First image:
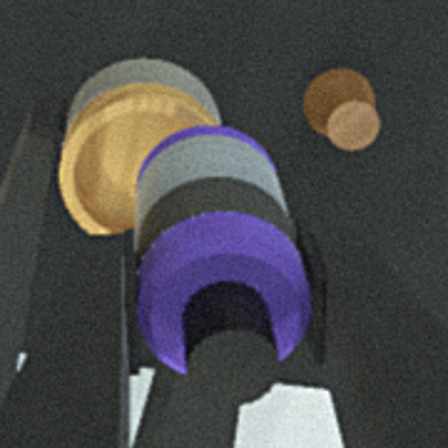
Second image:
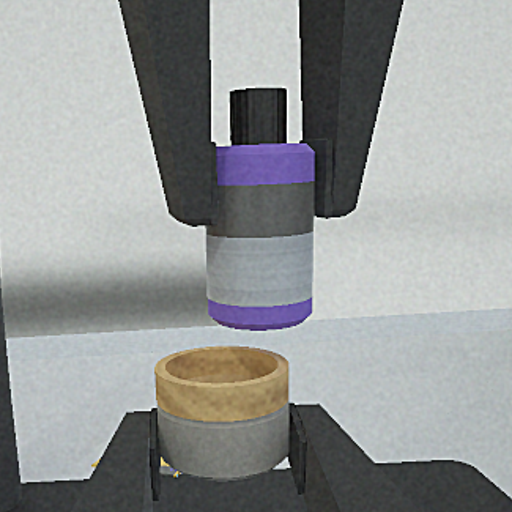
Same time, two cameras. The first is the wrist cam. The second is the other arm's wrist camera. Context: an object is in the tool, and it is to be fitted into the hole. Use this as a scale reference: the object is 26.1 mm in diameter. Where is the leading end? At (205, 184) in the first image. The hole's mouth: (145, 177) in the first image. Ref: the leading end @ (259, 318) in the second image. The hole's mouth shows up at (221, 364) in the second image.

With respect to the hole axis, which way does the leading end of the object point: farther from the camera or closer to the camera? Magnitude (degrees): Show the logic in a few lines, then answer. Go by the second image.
If it were straight, the object would be seen about 76° from end-on
It's seen about 76° from end-on
Its tail end leans 76 - 76 = 0°
Answer: 0 deg
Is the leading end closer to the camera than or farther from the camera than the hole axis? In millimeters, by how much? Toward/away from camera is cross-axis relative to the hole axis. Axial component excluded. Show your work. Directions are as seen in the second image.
The second image: leading end at (259, 318), hole at (221, 364)
The first image: leading end at (205, 184), hole at (145, 177)
Let g be the gap along the axis, d the offset away from the second image's camera, and s the offset to the right in the second image
s ≈ 9.8 mm
In the second image it looks 11.2 mm out along the axis: 0.95 g + 0.3 d - 0.01 s = 11.2
In the first image it looks 1.7 mm out along the axis: 0.45 g - 0.85 d + 0.27 s = 1.7
Solving: g = 9.9 mm, d = 6.3 mm
Answer: farther, 6.3 mm
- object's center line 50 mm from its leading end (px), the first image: (230, 351)
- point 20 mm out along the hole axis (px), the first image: (146, 227)
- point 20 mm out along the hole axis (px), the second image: (219, 284)
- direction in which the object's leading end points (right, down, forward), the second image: [0.04, 0.96, 0.27]
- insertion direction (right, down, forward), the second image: [0.04, 0.96, 0.26]
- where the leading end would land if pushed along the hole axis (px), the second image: (260, 356)
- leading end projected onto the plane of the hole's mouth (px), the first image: (202, 161)
